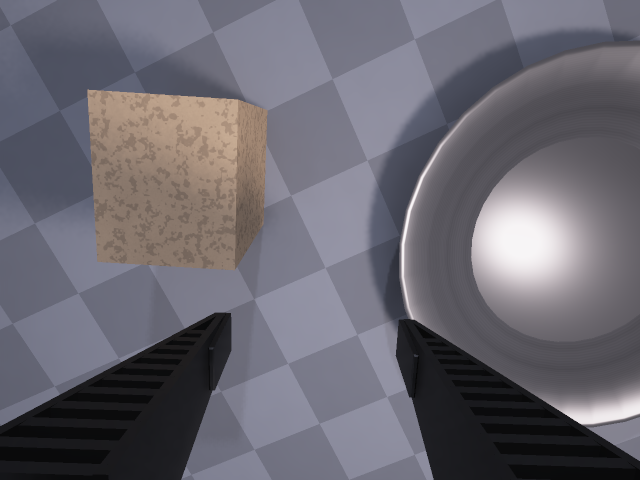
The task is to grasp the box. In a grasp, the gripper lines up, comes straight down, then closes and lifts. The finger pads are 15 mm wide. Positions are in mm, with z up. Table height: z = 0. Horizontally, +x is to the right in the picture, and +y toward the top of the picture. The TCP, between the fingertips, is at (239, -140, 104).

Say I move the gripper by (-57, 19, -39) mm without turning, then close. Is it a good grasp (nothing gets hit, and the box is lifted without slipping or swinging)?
Yes.

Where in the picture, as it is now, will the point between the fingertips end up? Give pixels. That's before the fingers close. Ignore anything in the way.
(188, 256)
